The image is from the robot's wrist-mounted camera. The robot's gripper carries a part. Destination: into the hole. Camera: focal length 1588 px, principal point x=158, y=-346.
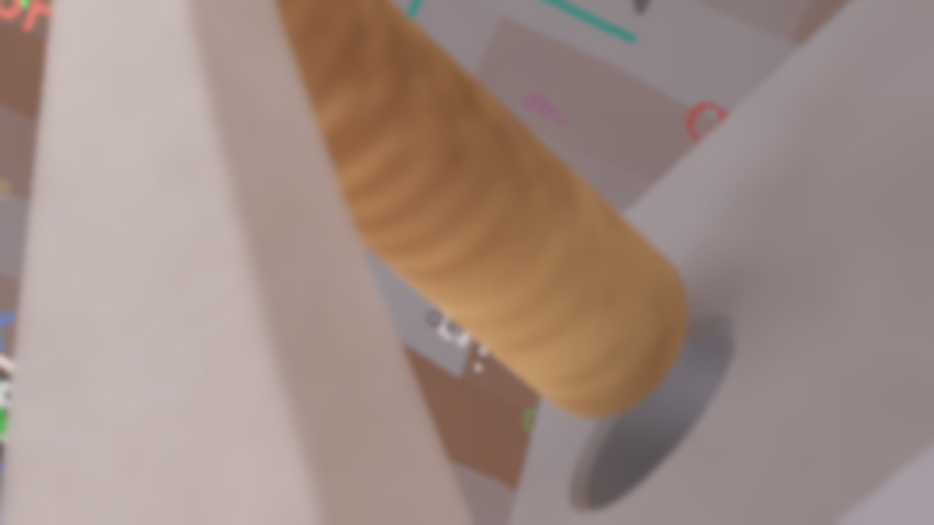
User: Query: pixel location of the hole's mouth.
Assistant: x=651, y=411
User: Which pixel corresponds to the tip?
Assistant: x=605, y=326
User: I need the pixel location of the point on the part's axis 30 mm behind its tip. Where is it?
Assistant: x=390, y=135
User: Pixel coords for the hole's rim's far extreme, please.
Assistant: x=627, y=387
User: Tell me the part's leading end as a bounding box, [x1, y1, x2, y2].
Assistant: [528, 241, 688, 417]
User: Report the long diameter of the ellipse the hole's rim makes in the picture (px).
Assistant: 224 px
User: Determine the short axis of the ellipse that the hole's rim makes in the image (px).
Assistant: 72 px
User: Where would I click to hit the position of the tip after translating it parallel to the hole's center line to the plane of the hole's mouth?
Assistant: x=656, y=374
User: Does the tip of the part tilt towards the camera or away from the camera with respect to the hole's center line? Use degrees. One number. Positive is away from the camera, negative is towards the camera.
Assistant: +32.8
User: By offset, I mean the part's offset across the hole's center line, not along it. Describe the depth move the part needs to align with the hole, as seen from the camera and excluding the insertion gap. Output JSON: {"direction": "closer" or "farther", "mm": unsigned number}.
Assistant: {"direction": "closer", "mm": 5.2}
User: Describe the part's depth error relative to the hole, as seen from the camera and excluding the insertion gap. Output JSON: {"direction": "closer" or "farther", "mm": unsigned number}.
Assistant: {"direction": "farther", "mm": 5.2}
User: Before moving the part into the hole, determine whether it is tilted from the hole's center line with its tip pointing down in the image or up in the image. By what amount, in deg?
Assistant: up, 1.8°
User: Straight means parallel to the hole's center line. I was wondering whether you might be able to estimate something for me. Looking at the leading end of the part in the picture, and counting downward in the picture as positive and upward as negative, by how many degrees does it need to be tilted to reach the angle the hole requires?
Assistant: +1.8°
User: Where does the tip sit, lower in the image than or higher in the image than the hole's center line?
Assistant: higher
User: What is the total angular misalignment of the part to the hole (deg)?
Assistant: 32.9°
